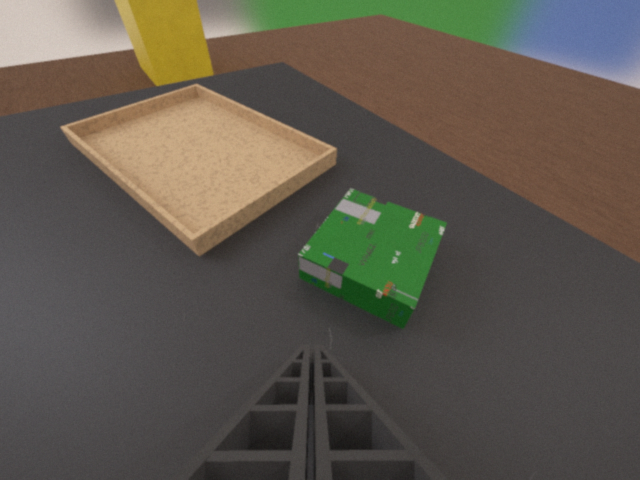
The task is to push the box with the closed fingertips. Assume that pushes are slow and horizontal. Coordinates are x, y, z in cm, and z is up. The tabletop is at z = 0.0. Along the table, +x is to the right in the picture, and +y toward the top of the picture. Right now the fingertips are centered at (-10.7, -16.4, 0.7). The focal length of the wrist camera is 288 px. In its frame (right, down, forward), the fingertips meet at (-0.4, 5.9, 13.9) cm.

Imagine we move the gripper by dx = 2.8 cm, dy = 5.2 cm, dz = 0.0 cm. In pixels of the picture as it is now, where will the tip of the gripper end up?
(359, 275)

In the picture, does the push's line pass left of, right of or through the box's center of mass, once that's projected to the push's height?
Through it

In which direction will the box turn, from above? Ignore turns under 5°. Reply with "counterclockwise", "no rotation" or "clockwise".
no rotation

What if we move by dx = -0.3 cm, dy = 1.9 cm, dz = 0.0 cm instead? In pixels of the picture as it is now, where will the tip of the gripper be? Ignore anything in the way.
(307, 325)

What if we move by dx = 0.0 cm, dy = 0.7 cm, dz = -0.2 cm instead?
(311, 349)

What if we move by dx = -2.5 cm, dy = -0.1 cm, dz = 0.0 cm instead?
(258, 364)

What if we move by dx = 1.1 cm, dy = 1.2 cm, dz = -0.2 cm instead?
(334, 340)
